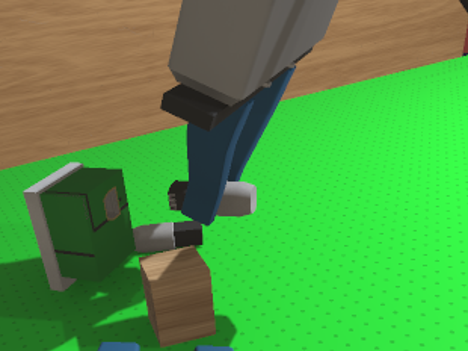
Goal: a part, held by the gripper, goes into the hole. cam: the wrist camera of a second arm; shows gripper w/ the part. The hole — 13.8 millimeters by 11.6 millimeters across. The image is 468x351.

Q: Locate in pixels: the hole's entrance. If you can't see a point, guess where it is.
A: (111, 205)

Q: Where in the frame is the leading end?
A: (172, 197)

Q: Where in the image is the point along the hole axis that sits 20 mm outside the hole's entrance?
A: (145, 207)

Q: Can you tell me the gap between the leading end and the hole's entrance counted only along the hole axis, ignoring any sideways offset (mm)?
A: 32.1

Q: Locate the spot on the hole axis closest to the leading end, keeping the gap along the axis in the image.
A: (166, 209)

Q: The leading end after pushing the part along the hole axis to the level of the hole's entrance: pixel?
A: (118, 193)

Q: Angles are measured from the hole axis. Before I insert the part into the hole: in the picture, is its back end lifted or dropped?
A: Lifted

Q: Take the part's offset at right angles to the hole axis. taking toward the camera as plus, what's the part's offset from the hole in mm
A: -6.6 mm

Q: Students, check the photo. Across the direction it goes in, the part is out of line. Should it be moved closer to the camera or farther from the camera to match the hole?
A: Closer

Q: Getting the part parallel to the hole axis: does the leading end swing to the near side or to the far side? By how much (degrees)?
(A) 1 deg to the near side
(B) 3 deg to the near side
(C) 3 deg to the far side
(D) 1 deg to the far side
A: C

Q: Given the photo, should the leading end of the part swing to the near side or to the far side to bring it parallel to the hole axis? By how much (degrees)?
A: 3 deg to the far side

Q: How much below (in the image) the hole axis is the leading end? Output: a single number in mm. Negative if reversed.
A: -6.0

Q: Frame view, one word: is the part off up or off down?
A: up

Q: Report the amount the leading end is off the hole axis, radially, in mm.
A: 8.9
